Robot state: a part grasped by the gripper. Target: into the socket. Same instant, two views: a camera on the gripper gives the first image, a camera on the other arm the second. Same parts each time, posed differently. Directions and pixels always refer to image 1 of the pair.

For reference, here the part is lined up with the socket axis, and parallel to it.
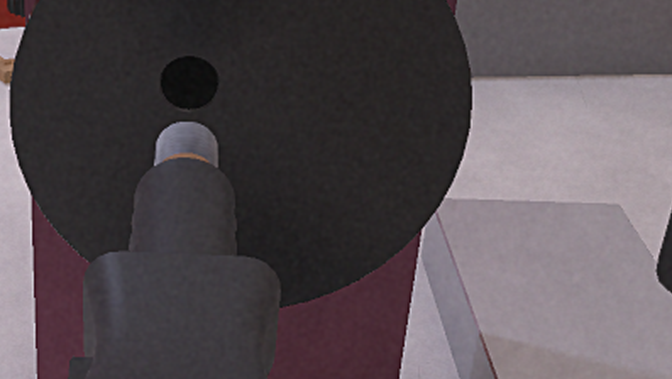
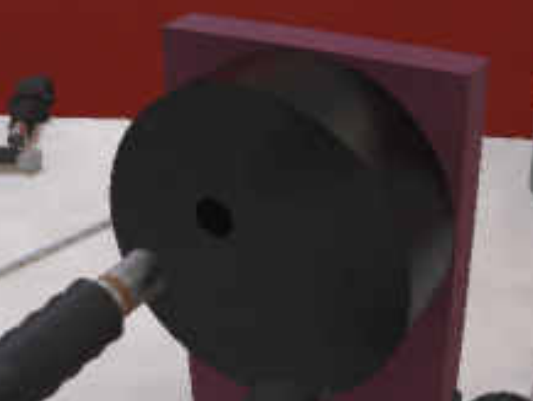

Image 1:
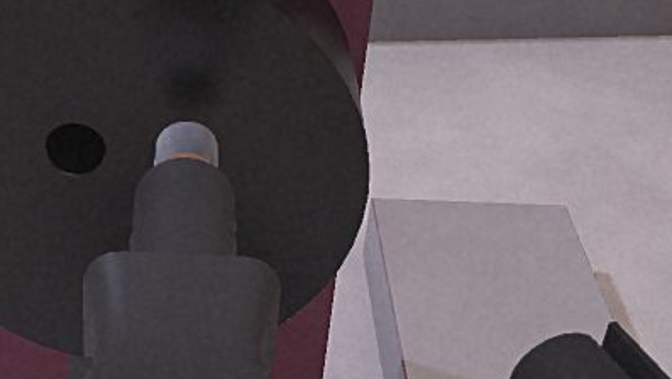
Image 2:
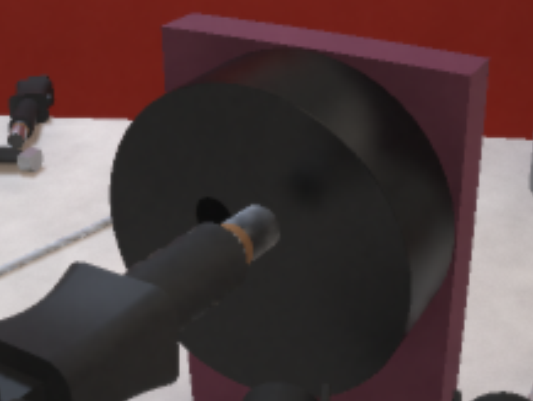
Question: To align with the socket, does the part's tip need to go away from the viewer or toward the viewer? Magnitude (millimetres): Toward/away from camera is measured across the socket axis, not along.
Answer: away, 10.8 mm
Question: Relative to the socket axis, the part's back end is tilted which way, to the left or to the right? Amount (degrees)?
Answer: 0°
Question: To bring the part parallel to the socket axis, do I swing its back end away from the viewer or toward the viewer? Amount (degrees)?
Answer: away, 6°
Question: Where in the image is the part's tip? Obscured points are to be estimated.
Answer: (186, 148)
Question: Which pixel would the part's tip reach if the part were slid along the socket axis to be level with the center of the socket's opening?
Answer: (188, 116)
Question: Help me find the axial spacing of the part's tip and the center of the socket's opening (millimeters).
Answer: 11.2 mm

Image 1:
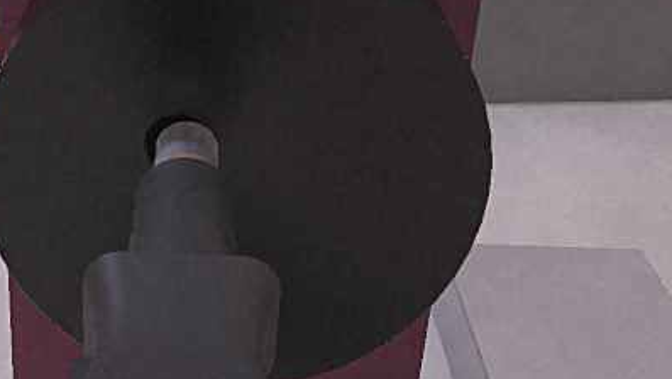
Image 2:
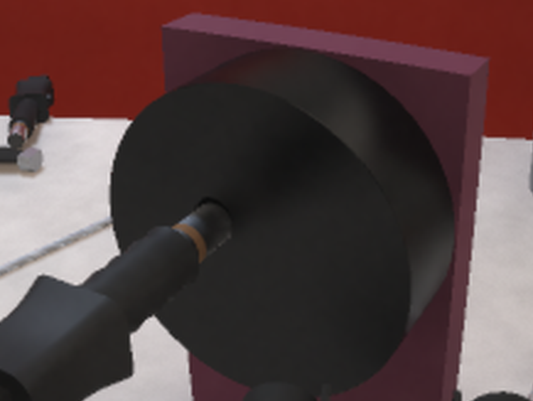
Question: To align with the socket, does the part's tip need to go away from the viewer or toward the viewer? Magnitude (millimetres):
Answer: away, 0.1 mm
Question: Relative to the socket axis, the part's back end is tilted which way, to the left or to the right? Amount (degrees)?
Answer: 0°
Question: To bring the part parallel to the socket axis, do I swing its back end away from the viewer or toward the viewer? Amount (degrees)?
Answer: 0°
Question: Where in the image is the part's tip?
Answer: (186, 148)
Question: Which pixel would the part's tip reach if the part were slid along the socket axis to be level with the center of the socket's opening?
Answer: (186, 144)
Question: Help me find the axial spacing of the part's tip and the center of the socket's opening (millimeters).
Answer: 1.4 mm

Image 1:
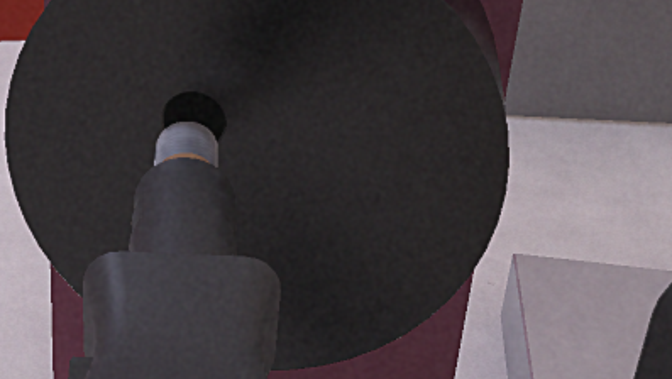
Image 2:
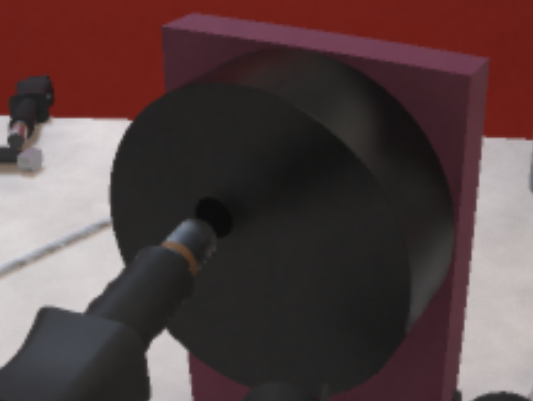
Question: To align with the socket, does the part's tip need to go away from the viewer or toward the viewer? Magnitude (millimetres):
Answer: toward, 1.7 mm
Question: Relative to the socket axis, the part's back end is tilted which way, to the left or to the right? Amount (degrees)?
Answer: right, 9°
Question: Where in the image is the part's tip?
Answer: (186, 148)
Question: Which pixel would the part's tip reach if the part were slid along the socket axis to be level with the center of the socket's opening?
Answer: (193, 130)
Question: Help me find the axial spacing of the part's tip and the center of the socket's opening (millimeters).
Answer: 7.4 mm
